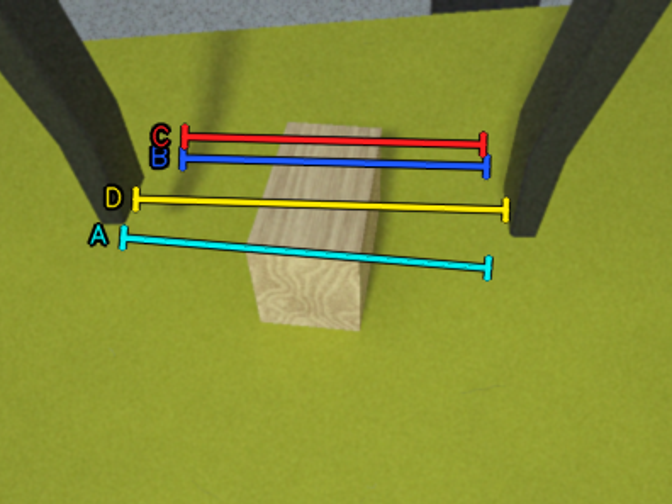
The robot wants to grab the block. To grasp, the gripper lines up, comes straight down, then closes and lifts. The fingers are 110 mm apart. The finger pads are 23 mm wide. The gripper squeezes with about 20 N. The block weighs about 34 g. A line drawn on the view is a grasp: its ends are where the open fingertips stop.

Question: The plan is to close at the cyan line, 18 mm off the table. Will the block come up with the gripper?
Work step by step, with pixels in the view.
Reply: Open fingertips: [123, 237] and [488, 268]
Way in: clear.
The fingers overlap it by 14 mm from their tips.
Width at the pads: 30 mm
Once gripped, the pads press on it head-on.
Weight: about 34 g
Center of mass: [322, 222], 15 mm horizontally from the middle of where it's gripped
The pads can hold that.
Answer: Yes
